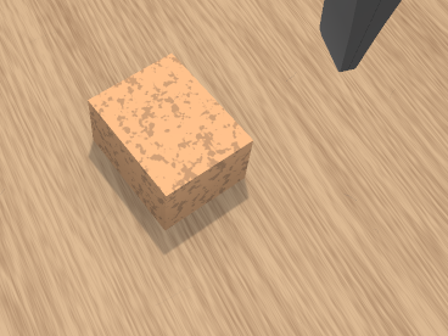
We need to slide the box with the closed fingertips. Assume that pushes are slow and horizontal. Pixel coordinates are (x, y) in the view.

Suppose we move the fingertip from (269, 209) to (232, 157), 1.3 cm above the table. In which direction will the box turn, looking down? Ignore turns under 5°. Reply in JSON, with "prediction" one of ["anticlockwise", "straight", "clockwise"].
{"prediction": "anticlockwise"}
